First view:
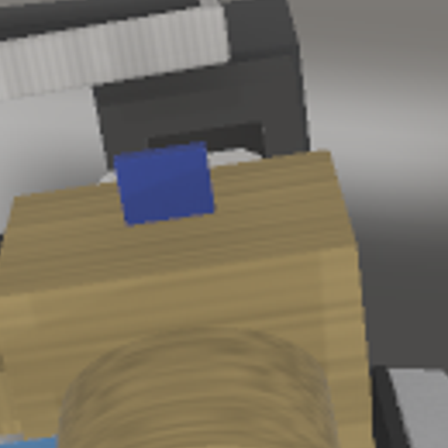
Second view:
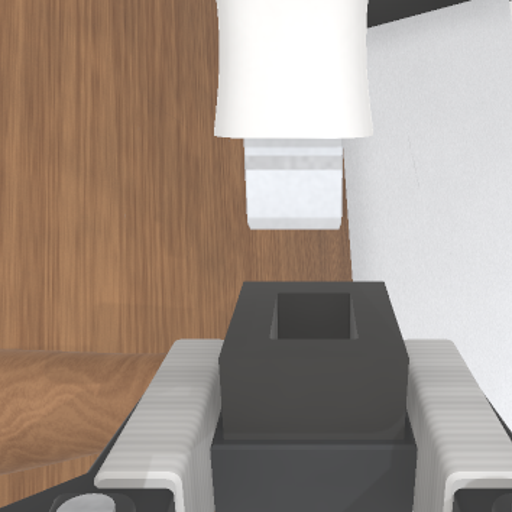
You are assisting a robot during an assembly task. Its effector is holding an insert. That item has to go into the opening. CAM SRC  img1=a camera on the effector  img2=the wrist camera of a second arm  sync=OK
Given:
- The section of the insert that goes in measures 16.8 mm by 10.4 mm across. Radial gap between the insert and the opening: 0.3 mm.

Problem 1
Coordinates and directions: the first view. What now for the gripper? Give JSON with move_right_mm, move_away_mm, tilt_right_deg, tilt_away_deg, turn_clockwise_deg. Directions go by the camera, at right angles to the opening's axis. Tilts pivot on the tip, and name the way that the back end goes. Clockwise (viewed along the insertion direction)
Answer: {"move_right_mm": 2.8, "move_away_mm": 1.8, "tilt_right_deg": 0, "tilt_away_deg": 0, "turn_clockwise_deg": 0}
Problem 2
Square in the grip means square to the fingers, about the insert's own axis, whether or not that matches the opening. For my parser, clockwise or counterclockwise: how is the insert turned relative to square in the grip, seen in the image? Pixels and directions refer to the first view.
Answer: counterclockwise
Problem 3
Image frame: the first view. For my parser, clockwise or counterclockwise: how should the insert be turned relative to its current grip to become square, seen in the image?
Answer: clockwise
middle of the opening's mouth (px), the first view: (207, 165)
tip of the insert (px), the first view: (188, 191)
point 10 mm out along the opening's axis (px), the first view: (208, 192)
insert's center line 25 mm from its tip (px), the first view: (190, 270)
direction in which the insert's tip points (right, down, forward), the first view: [-0.02, -0.53, 0.85]
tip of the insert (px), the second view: (296, 214)
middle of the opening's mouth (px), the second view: (313, 313)
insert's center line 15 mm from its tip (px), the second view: (294, 81)
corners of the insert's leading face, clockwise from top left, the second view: (261, 201), (334, 201), (339, 229), (250, 229)
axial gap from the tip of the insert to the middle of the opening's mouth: 14.1 mm
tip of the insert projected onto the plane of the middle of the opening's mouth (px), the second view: (297, 321)
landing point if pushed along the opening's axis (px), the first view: (187, 154)
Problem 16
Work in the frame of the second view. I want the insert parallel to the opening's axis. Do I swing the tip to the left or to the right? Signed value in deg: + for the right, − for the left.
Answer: 0.0
